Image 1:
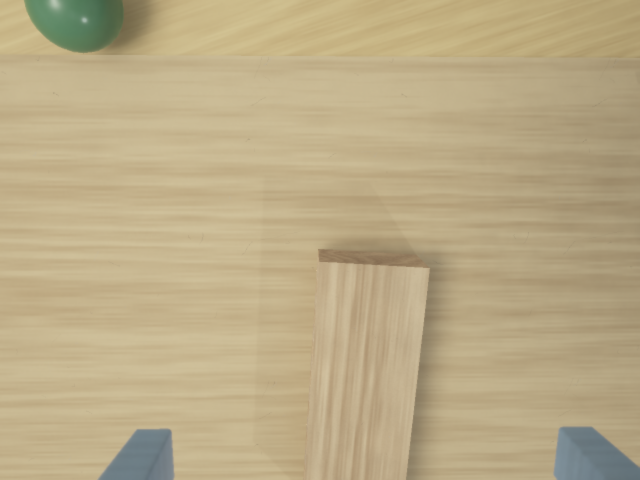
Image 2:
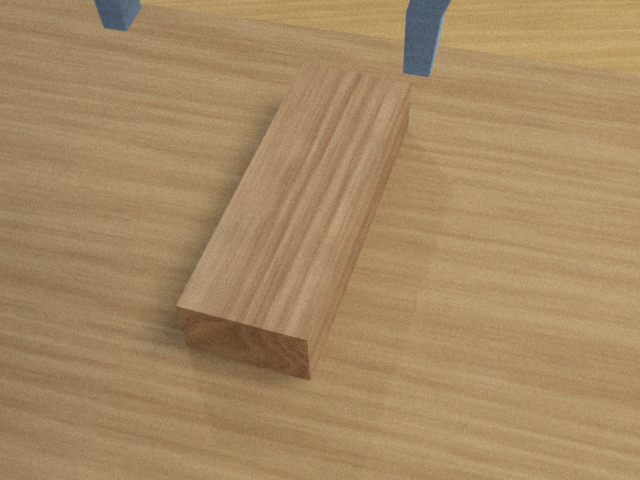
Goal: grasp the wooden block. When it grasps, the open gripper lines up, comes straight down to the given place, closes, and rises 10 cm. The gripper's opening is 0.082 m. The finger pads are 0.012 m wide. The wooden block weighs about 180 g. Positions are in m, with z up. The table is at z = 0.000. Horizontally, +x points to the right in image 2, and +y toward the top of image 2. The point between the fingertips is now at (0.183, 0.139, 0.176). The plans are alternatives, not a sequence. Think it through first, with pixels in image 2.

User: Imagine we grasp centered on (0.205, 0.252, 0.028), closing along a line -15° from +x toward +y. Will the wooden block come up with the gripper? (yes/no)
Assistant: Open fingertips: (262, 120) and (426, 147)
Their height above the table: 0.028 m
Way in: clear.
The fingers overlap it by 0.003 m from their tips.
Width at the pads: 0.058 m
Once gripped, the pads press on it about 5° from head-on.
Weight: about 180 g
Center of mass: (306, 206), 0.039 m horizontally from the middle of where it's gripped
The pads can hold that.
Answer: yes

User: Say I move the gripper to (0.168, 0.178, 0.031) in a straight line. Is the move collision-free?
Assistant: Path of the gripper's tip: (266, 38) to (259, 251)
Height above the table: 0.176 m to 0.031 m
Nothing is in the way.
Answer: Yes

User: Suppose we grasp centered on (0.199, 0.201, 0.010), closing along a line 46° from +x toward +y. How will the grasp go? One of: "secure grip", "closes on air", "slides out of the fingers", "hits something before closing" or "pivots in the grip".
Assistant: Open fingertips: (269, 291) and (390, 191)
Their height above the table: 0.010 m
Way in: a finger hits the wooden block at (274, 271).
Answer: hits something before closing

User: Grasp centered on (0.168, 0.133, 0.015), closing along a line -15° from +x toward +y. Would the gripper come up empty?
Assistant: Open fingertips: (165, 339) and (353, 379)
Their height above the table: 0.015 m
Way in: clear.
The fingers overlap it by 0.017 m from their tips.
They meet a corner or a slope.
That's too steep for friction to hold.
Answer: Yes.

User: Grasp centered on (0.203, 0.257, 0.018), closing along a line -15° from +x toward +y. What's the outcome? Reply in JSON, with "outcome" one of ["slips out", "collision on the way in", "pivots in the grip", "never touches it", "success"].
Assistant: Open fingertips: (261, 129) and (420, 155)
Their height above the table: 0.018 m
Way in: clear.
The fingers overlap it by 0.014 m from their tips.
Width at the pads: 0.058 m
Once gripped, the pads press on it about 5° from head-on.
Weight: about 180 g
Center of mass: (306, 206), 0.044 m horizontally from the middle of where it's gripped
The pads can hold that.
Answer: {"outcome": "success"}

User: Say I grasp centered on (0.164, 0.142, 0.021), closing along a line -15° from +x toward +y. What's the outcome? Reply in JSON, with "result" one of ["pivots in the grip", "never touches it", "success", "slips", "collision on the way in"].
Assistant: Open fingertips: (156, 314) and (343, 353)
Their height above the table: 0.021 m
Way in: clear.
The fingers overlap it by 0.011 m from their tips.
Width at the pads: 0.057 m
Once gripped, the pads press on it head-on.
Weight: about 180 g
Center of mass: (306, 206), 0.079 m horizontally from the middle of where it's gripped
The pads can hold that.
Answer: {"result": "success"}

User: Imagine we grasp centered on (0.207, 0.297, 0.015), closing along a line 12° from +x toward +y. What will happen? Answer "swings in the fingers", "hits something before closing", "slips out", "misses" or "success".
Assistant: Open fingertips: (269, 105) and (421, 80)
Their height above the table: 0.015 m
Way in: clear.
The fingers overlap it by 0.016 m from their tips.
They meet a corner or a slope.
That's too steep for friction to hold.
Answer: slips out

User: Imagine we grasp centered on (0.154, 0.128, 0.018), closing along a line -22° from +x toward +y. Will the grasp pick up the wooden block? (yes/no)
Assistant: Open fingertips: (137, 337) and (317, 397)
Their height above the table: 0.018 m
Way in: clear.
Between the pads: nothing. They close 0.006 m to the side of it.
Answer: no
